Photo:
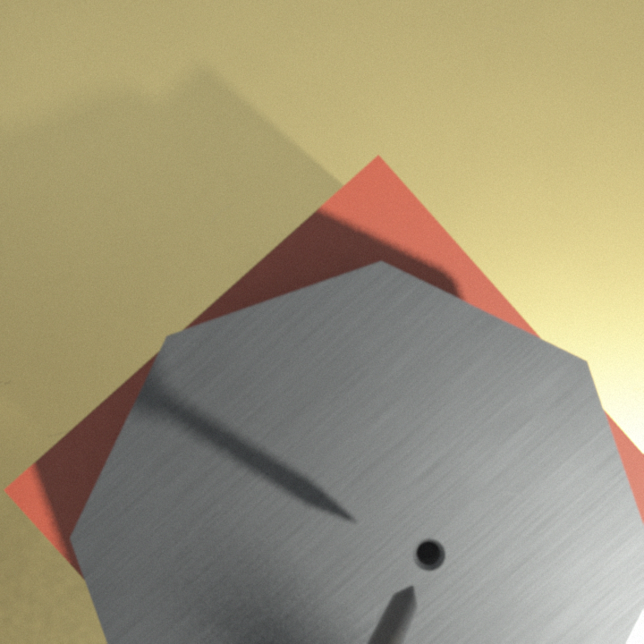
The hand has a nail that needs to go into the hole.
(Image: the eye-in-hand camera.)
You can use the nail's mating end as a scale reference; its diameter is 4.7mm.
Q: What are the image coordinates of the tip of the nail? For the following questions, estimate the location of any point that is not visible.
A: (412, 587)
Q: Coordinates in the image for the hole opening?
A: (429, 554)
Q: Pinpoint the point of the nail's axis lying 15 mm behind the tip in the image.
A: (392, 628)
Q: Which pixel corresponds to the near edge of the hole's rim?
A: (424, 543)
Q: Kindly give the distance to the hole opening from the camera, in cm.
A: 12.1 cm
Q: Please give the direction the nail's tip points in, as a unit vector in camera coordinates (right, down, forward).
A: [0.36, 0.02, 0.93]
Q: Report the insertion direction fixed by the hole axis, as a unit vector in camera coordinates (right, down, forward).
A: [0.01, -0.02, 1.00]
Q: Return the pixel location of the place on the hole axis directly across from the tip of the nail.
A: (439, 579)
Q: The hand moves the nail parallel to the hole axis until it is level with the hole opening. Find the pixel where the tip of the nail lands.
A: (404, 561)
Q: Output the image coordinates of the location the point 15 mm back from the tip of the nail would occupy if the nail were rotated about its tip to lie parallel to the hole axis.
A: (427, 635)
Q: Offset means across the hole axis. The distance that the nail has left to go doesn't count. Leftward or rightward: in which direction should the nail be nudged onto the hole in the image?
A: Rightward
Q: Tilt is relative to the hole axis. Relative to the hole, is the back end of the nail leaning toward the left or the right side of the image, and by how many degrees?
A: Toward the left side, 19 degrees
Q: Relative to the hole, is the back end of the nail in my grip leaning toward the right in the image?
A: No
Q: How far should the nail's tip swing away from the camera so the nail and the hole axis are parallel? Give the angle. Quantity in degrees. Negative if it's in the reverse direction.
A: -9
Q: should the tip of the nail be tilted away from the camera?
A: no
